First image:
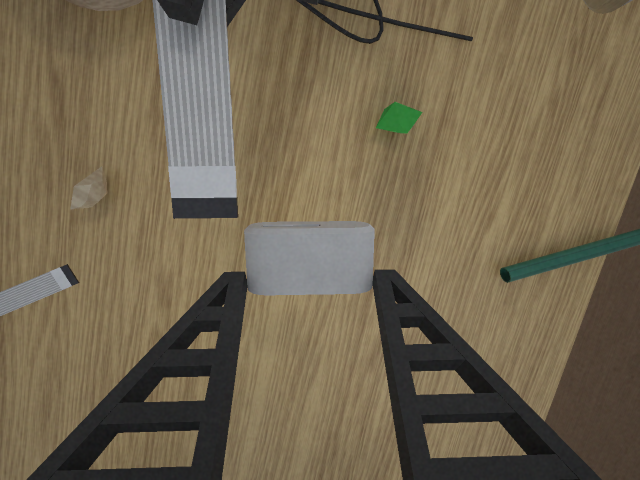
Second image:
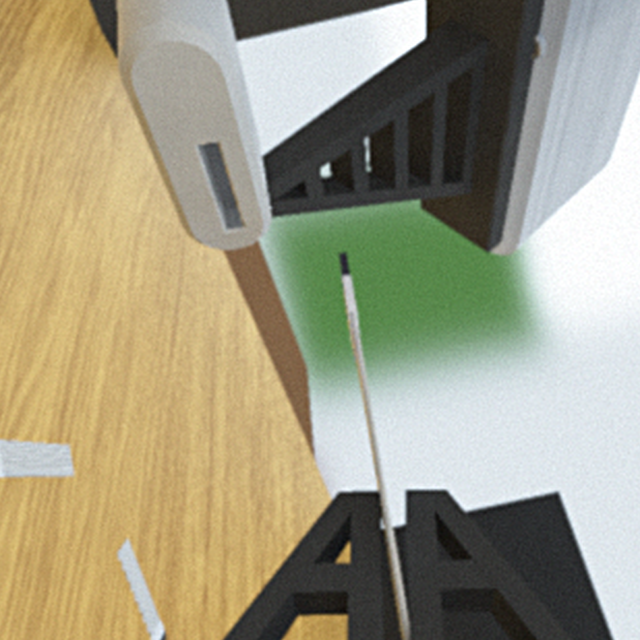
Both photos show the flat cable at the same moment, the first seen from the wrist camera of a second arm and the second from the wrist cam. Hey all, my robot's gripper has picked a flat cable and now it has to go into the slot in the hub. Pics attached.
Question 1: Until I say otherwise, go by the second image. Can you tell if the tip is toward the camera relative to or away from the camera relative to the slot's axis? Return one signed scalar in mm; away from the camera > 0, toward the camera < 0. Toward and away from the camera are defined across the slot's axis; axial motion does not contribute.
+15.5
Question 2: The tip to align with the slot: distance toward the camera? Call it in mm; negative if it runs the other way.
+15.5
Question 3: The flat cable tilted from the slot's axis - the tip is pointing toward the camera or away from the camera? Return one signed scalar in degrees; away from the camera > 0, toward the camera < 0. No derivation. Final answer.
-0.3
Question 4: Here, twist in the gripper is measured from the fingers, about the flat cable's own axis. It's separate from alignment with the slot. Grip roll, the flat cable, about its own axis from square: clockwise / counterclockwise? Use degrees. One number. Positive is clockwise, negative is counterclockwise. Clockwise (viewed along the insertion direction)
-0.8
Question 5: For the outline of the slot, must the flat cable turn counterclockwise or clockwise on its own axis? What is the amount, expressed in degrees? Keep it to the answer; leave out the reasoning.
0.0 degrees
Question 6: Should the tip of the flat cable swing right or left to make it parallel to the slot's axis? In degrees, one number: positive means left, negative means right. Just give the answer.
+2.2
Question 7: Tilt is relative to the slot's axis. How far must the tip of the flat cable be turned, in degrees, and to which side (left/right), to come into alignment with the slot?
2.2 degrees, left
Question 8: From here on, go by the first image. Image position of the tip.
(206, 217)
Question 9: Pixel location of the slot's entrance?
(291, 225)
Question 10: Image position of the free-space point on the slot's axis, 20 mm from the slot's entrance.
(289, 139)
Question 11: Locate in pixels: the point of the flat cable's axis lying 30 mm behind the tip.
(193, 52)
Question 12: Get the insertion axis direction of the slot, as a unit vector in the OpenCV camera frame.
[0.00, 0.97, 0.23]
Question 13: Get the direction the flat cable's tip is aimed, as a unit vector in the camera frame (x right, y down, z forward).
[0.01, 0.98, 0.19]
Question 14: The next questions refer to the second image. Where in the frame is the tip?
(346, 281)
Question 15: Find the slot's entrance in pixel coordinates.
(222, 190)
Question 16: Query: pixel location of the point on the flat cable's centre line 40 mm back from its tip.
(392, 552)
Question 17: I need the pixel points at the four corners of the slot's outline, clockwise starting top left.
(197, 146), (217, 143), (243, 228), (226, 231)
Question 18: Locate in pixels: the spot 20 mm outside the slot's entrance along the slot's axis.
(237, 320)
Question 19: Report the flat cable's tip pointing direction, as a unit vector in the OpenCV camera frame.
[-0.18, -0.87, 0.47]
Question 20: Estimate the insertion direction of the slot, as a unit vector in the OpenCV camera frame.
[-0.21, -0.86, 0.47]
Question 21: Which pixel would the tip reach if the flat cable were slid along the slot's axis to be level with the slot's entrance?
(341, 260)
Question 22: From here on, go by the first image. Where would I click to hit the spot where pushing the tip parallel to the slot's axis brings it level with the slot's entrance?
(207, 238)
